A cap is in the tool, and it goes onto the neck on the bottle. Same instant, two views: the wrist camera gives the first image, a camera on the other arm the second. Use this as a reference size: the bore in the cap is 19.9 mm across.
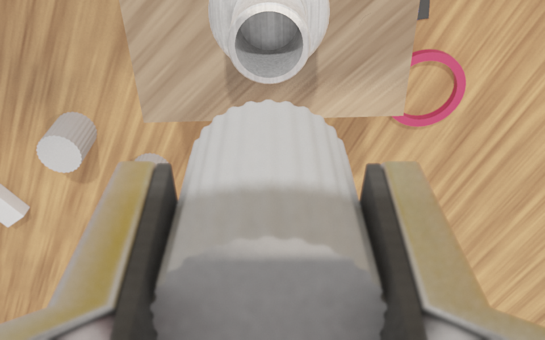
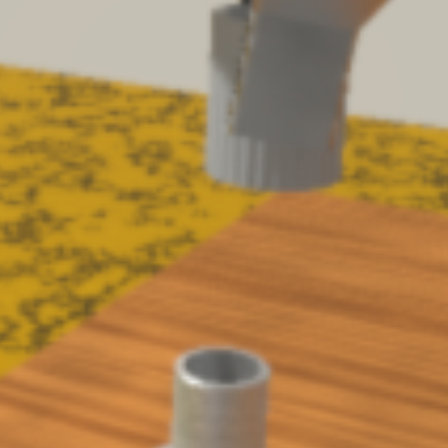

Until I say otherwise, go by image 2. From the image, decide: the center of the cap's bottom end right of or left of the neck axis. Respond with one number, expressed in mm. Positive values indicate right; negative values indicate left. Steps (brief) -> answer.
Leading end at (272, 172), neck at (222, 366)
Gap along the axis ≈ 39.2 mm
Pushed straight on, it lands at (260, 367)
Its miss has a component of 38.0 px right
Scale that way ≈ 5.14 px/mm
Offset = 38.0 / 5.14 = 7.4 mm
Answer: 7.4
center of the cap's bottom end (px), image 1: (268, 171)
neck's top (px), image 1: (269, 45)
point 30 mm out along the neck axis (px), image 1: (269, 105)
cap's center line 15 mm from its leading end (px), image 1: (268, 233)
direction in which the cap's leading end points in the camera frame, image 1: [0.00, -0.56, 0.83]
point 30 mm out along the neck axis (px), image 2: (230, 217)
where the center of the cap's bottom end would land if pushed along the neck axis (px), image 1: (268, 77)
